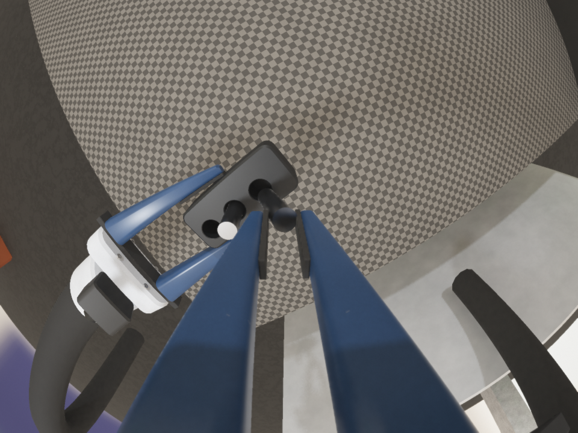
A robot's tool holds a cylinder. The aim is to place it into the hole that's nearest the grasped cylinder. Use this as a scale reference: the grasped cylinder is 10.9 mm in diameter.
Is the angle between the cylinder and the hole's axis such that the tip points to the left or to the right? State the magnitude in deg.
Left, 10°
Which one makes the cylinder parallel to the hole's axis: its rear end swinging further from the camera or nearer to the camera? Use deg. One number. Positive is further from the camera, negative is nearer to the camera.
+10
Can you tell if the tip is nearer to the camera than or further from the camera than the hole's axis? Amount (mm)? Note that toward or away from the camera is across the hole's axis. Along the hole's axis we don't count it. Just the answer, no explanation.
Further, 3 mm
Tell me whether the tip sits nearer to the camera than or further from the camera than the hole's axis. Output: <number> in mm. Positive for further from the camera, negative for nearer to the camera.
+3
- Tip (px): (266, 196)
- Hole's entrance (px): (260, 190)
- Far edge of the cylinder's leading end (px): (265, 205)
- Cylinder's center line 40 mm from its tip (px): (280, 214)
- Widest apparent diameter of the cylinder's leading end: 18 px
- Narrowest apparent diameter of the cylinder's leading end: 17 px
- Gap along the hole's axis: 3 mm
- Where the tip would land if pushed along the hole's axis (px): (266, 195)
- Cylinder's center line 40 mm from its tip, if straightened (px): (263, 227)
